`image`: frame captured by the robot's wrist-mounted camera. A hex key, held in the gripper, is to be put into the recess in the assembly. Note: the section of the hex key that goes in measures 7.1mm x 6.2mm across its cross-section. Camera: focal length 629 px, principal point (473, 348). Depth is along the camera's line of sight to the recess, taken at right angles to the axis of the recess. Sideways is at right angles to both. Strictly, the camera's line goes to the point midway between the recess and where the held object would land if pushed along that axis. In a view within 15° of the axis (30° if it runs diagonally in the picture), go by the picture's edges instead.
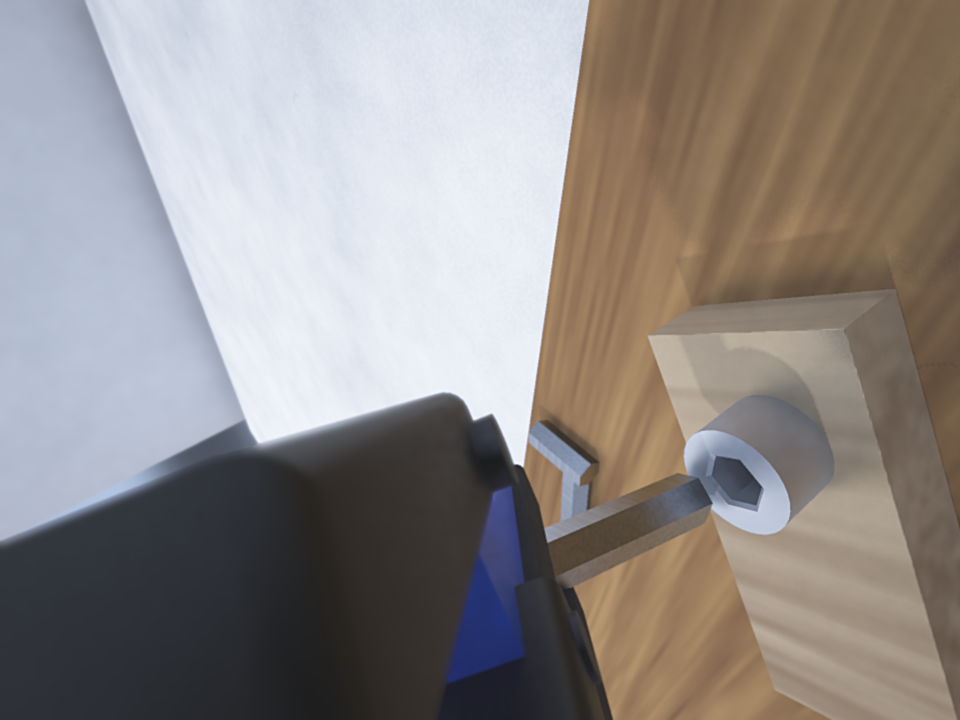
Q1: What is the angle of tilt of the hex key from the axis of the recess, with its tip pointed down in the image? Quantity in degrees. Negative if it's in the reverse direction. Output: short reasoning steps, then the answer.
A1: Tip at (693, 496)
20 mm back along its center line: (575, 549)
If it were straight, that would be at (586, 586)
The difference has a component of 34.0 px up in the image
At about 9.01 px/mm, that's 34.0 / 9.01 = 3.8 mm
Its tail end leans asin(3.8 / 20) = 11° that way, so its tip points down in the image
Answer: +11

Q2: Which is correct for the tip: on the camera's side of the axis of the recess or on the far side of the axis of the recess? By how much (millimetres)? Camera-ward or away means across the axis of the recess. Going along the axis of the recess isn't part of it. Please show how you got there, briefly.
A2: Tip at (693, 496), recess at (733, 482)
Gap along the axis ≈ 2.0 mm
Pushed straight in, it lands at (702, 488)
Its miss has a component of 26.6 px away from the camera
Scale that way ≈ 4.61 px/mm
Offset = 26.6 / 4.61 = 5.8 mm
Answer: 5.8 mm to the far side

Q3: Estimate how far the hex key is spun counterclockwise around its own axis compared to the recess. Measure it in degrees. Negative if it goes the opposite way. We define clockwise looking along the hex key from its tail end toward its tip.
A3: 0

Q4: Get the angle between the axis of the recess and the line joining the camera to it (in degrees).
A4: 53

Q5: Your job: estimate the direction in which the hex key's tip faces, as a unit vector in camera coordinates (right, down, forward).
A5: [0.86, -0.20, 0.47]
